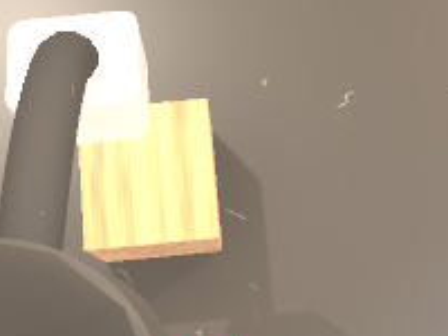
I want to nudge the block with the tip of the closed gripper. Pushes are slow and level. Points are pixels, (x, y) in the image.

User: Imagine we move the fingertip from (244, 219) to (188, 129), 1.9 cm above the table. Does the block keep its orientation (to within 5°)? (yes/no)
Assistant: no
